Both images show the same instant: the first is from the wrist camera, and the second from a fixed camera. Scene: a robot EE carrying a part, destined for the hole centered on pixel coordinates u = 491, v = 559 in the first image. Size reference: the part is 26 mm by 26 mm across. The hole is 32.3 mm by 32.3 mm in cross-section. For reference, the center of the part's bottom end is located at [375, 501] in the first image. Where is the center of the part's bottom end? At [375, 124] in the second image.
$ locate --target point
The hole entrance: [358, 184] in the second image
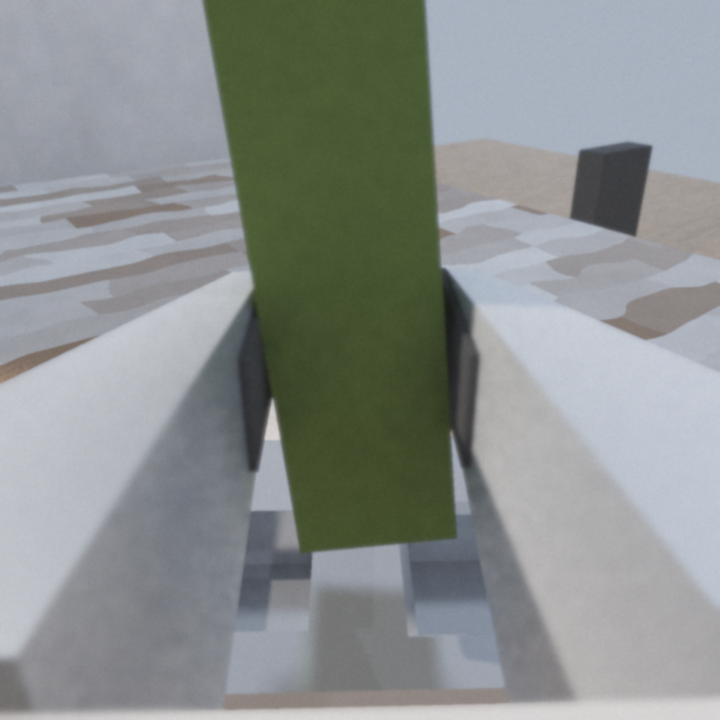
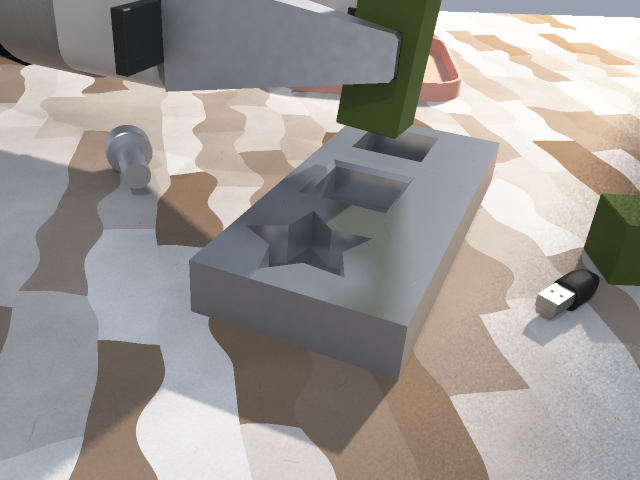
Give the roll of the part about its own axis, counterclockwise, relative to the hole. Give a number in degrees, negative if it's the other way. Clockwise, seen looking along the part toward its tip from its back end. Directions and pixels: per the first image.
0.0

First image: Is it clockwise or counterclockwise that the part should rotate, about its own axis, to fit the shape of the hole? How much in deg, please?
0.0°

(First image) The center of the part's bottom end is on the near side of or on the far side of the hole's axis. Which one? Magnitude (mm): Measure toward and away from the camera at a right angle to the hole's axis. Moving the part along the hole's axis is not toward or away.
Near side, 7 mm

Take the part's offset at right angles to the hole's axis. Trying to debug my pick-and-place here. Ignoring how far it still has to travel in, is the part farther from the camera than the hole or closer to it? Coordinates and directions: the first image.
Closer

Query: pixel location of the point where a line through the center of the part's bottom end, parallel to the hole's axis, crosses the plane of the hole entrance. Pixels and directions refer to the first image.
[375, 573]

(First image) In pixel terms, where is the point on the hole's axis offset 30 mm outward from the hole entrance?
[505, 433]

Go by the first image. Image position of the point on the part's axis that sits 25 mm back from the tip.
[361, 379]

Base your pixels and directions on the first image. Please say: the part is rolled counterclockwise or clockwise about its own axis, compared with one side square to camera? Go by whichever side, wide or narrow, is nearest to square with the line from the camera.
Clockwise

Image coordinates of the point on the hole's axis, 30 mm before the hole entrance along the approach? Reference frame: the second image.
[366, 113]

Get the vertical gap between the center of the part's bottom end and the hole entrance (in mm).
18 mm

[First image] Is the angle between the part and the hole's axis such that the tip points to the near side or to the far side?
Near side

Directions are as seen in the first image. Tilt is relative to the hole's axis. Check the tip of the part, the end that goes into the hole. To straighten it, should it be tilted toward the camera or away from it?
Away from it

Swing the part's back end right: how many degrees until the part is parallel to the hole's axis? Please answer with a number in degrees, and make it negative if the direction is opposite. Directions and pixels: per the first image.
+6.0

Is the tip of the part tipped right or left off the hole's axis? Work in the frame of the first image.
Right

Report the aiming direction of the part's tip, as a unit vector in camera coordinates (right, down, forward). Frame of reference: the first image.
[0.10, 0.91, 0.41]

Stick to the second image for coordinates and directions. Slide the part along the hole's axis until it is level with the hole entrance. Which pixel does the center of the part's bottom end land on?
[370, 162]

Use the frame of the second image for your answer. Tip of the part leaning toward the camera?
Yes

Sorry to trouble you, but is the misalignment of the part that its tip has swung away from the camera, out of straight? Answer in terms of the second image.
No
